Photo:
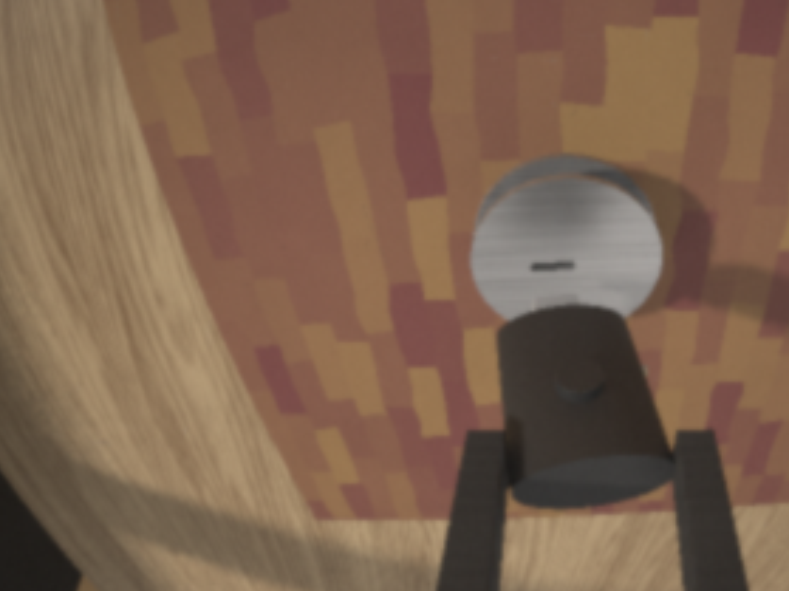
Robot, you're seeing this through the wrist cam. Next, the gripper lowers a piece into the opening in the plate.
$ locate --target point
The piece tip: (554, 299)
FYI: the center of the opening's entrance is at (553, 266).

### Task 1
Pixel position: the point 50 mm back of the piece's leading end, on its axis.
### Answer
(583, 431)
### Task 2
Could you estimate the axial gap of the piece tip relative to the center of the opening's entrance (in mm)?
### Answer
16.2 mm
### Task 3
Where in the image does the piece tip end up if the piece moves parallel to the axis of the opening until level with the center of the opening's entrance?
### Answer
(553, 266)
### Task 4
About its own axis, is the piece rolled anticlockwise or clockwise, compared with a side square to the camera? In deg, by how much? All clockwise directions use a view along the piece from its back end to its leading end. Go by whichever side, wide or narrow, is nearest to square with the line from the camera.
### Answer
Clockwise, 8°
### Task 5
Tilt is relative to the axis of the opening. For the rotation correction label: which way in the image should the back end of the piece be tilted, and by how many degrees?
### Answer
Left, 6°
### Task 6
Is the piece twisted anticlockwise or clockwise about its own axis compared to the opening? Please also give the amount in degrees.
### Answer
0°
